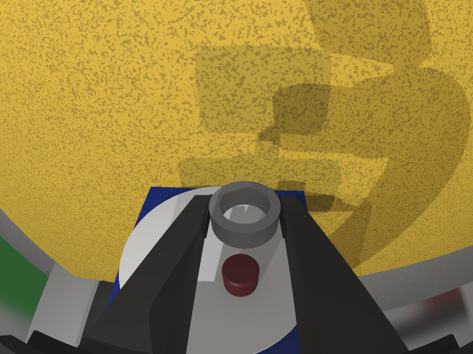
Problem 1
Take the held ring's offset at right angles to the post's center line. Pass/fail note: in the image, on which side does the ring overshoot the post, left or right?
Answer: Right
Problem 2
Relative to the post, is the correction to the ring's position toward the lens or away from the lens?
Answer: Toward the lens
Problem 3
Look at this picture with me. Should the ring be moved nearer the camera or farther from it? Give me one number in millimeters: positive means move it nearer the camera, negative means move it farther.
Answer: +7.1 mm
